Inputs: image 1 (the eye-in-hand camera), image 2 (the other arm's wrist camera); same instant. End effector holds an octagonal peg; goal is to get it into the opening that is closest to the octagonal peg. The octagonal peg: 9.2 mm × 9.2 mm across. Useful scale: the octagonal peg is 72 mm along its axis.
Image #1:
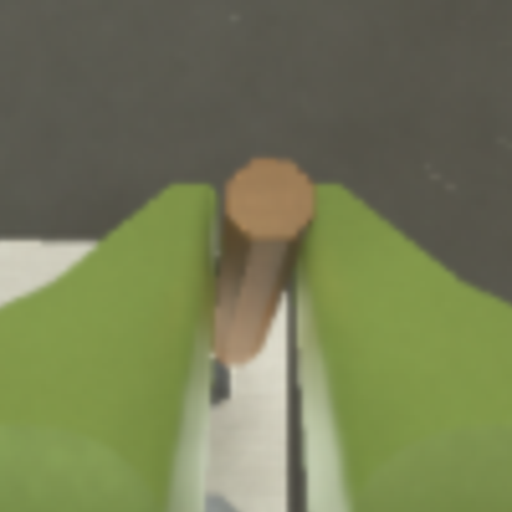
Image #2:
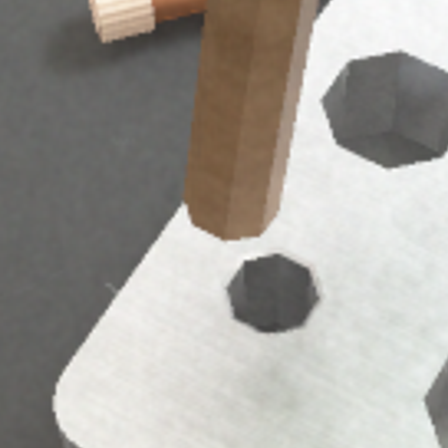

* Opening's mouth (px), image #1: (205, 380)
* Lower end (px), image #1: (235, 338)
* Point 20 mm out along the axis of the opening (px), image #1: (211, 336)
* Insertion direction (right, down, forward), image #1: [-0.09, 0.46, 0.88]
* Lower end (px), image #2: (230, 207)
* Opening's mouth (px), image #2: (272, 290)
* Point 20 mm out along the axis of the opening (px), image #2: (273, 192)
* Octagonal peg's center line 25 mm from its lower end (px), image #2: (258, 26)
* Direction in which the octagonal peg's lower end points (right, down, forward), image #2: [-0.14, 0.57, 0.81]
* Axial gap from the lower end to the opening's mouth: 16.1 mm
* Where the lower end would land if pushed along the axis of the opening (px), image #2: (232, 285)
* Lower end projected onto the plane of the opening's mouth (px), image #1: (229, 373)

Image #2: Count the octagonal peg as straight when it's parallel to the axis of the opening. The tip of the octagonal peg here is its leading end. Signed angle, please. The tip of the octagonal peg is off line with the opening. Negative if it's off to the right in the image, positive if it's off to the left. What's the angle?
6°

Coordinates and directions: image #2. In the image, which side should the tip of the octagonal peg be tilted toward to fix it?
Right

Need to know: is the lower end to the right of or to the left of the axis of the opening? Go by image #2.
Left

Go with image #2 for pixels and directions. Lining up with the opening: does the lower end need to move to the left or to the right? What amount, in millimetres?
Right, 4.4 mm

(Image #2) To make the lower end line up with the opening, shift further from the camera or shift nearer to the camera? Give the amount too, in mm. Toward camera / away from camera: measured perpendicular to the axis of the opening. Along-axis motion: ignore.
Nearer, 0.8 mm

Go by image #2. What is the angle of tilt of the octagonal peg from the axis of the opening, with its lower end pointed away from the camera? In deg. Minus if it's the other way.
-9

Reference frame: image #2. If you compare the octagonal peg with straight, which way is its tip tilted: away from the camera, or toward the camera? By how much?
Toward the camera, 9 degrees

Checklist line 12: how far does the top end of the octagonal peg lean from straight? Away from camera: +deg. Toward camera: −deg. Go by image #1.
-11°

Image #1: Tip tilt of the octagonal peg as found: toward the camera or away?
As found, the tip is tilted 11° away from the camera.
